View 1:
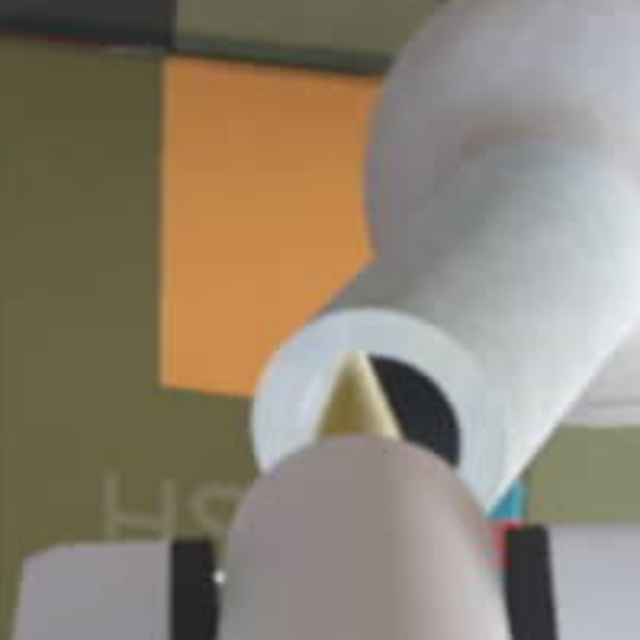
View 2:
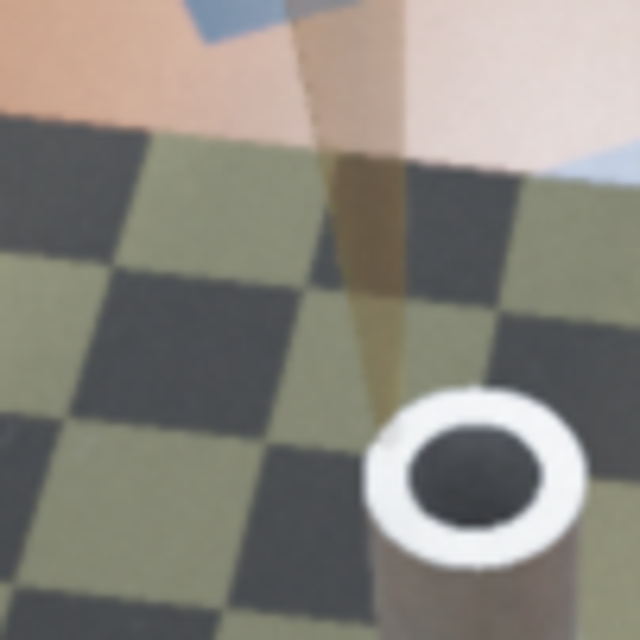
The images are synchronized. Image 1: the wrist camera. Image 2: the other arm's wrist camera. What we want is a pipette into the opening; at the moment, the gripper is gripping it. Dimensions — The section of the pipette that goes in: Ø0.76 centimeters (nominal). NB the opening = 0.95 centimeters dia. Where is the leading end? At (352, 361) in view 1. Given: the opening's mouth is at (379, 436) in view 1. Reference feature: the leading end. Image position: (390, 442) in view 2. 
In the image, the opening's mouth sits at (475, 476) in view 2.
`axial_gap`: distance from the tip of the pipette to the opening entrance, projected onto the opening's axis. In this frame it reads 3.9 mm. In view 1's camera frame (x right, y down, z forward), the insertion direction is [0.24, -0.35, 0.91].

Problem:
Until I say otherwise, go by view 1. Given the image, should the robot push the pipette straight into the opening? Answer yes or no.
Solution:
No. Tilt the pipette's tail end 17 deg to the left and 4 deg toward the bottom of the picture, pivoting on its leading end. Move the pipette 5.5 mm toward the bottom of the picture. Then guide it straight in.
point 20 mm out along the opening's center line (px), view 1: (267, 562)
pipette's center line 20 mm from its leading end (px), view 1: (356, 458)
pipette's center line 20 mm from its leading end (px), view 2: (363, 182)
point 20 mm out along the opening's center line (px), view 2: (471, 285)
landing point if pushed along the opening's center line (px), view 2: (392, 476)
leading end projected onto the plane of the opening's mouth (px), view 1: (372, 340)
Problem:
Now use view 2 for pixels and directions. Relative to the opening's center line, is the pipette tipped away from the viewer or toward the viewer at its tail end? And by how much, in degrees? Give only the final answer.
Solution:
18 deg away
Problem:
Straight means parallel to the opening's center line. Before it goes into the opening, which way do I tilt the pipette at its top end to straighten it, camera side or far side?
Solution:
Camera side
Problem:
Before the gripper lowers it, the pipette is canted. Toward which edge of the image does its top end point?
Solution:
Left
